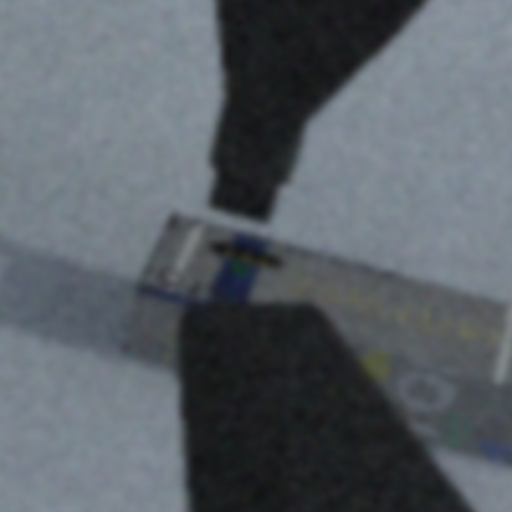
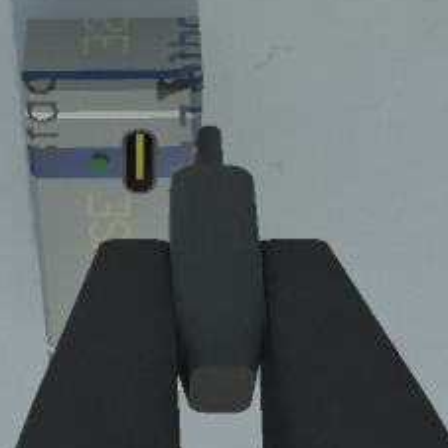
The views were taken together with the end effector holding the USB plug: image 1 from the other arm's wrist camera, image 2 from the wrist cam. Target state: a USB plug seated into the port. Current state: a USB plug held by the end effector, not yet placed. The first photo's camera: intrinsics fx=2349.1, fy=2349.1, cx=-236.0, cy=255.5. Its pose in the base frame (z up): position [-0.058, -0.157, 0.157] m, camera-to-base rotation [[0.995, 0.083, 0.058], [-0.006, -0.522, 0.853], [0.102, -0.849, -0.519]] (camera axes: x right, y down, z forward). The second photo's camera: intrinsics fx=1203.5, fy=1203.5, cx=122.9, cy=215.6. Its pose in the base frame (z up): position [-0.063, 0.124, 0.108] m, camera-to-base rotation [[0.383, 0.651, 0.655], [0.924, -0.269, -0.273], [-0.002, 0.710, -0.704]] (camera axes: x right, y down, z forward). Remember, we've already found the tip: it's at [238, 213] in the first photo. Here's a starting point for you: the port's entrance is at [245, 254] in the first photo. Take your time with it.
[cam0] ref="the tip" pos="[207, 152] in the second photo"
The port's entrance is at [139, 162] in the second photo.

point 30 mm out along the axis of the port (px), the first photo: [298, 38]
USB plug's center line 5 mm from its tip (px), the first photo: [247, 180]
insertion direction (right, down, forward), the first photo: [-0.10, 0.85, 0.52]
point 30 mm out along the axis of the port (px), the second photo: [142, 385]
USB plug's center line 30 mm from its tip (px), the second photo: [220, 383]
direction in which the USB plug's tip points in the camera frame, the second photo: [0.01, -0.72, 0.69]
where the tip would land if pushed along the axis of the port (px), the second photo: [207, 143]
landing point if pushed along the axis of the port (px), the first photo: [236, 223]
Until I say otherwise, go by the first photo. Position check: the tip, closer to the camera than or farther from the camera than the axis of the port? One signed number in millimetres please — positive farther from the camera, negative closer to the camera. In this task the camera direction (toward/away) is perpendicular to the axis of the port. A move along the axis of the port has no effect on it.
7.4
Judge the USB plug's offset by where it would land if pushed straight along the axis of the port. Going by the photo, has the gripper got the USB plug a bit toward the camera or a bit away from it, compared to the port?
A bit away from the camera, 7.4 mm.
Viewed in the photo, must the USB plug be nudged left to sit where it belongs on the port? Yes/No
No
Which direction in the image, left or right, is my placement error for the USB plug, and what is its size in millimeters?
Left, 2.0 mm
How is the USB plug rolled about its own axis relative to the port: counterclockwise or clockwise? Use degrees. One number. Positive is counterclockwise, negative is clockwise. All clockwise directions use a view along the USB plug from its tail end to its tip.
-1
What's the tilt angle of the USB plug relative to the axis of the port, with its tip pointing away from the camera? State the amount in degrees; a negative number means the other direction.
1
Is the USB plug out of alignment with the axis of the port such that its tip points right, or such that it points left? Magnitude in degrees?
left, 1°
